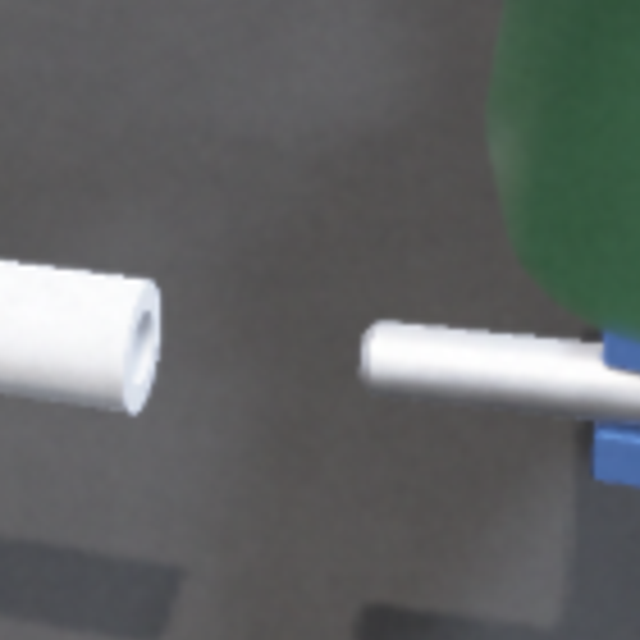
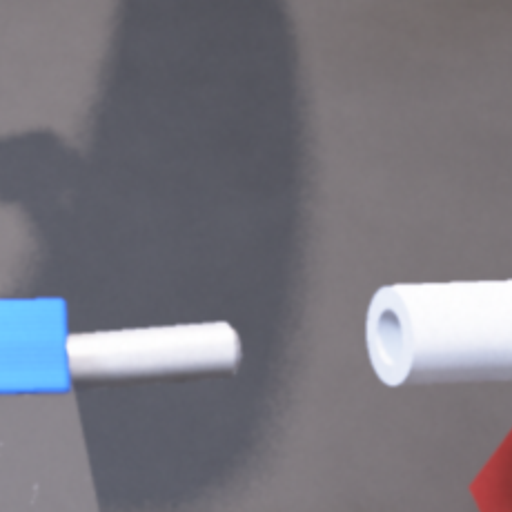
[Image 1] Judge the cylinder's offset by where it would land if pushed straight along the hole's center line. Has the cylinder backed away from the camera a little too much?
Yes
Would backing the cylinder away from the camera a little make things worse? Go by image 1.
Yes
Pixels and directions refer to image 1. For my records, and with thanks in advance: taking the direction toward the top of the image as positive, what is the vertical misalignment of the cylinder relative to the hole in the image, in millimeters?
+3.1 mm
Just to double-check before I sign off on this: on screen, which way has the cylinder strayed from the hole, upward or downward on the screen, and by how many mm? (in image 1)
Upward, 3.1 mm
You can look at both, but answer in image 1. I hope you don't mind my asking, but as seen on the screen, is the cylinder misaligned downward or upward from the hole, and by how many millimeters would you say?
Upward, 3.1 mm
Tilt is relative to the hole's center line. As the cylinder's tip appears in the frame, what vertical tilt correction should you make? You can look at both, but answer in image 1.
Tip tilted up
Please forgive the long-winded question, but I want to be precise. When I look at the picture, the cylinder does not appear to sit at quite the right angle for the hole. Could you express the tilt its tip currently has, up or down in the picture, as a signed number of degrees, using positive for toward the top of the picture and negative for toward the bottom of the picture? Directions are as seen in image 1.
-2°
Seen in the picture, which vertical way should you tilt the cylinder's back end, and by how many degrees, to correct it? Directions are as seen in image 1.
Down, 2°
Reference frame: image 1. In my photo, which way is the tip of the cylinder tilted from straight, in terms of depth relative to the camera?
Toward the camera
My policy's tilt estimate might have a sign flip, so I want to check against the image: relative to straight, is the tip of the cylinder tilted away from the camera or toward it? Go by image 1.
The tip is tilted toward the camera.
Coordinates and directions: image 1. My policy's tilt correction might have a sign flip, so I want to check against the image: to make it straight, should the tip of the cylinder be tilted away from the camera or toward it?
The tip should be tilted away from the camera.
